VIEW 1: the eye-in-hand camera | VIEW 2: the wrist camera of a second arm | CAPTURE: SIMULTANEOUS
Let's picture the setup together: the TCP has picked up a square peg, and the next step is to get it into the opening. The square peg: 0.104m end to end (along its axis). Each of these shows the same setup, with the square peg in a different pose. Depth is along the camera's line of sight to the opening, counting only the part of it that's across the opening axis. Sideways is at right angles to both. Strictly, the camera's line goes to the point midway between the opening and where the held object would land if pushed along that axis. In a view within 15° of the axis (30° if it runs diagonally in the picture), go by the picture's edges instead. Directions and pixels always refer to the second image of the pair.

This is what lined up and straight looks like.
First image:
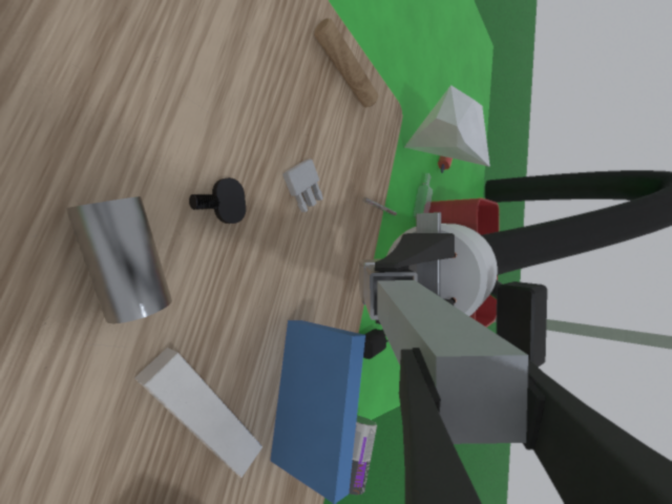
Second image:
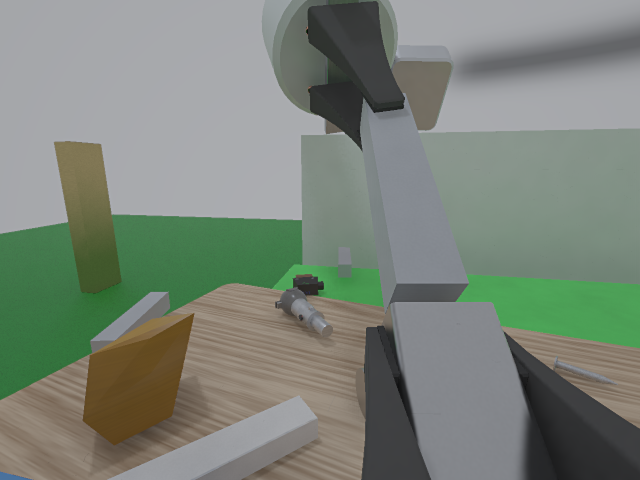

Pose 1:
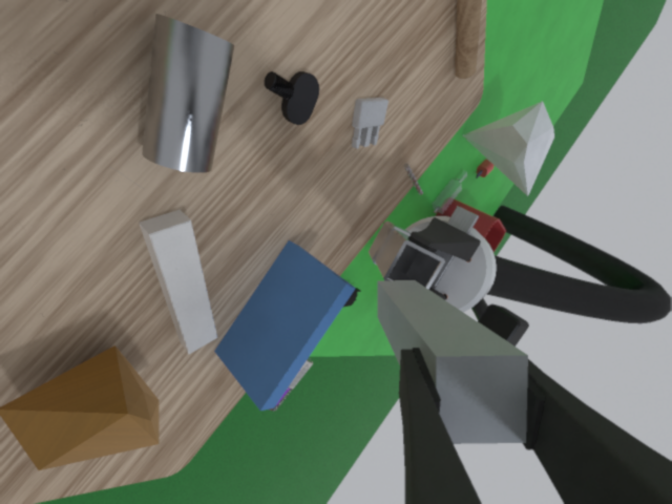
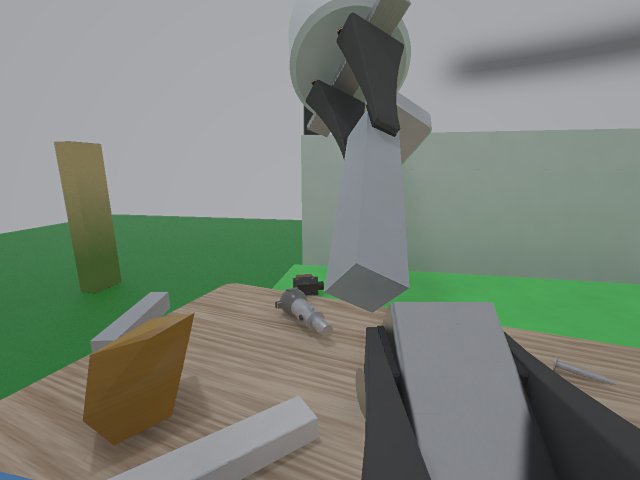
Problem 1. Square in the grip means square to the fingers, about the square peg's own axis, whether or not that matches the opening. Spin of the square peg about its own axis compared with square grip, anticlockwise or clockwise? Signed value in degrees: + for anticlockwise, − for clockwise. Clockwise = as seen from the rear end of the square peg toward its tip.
0
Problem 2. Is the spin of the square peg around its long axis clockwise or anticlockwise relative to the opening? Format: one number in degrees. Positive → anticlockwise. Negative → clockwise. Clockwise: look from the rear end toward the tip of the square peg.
28
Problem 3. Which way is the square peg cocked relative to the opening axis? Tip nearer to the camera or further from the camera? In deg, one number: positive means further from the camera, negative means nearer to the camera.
-7
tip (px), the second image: [364, 290]
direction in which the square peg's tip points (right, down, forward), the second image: [-0.14, 0.73, -0.67]
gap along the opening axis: 13.6 mm
